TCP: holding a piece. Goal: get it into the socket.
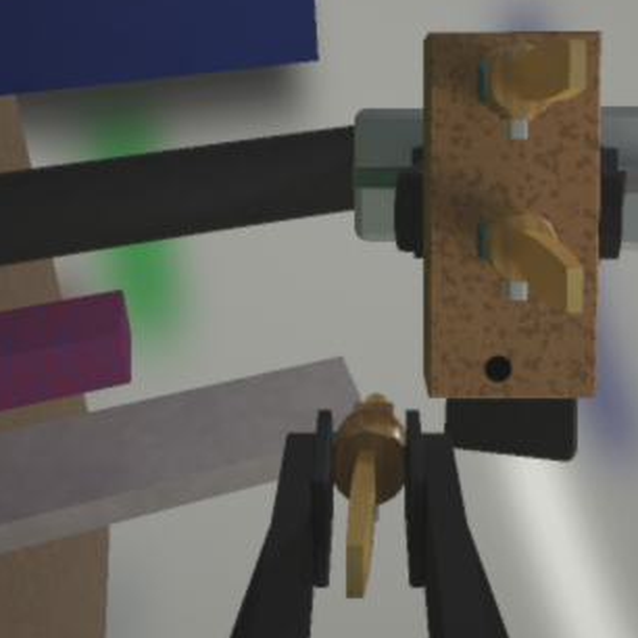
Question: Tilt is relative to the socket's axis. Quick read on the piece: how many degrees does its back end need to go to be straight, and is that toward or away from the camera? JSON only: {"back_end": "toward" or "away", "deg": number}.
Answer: {"back_end": "away", "deg": 6}

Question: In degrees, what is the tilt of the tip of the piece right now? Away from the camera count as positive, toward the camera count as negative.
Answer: +6°

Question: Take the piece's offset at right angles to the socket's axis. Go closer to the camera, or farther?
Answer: Closer.

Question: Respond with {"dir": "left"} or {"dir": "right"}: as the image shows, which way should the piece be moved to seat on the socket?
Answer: {"dir": "right"}

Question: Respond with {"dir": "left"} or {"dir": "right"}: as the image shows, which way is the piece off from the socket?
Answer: {"dir": "left"}
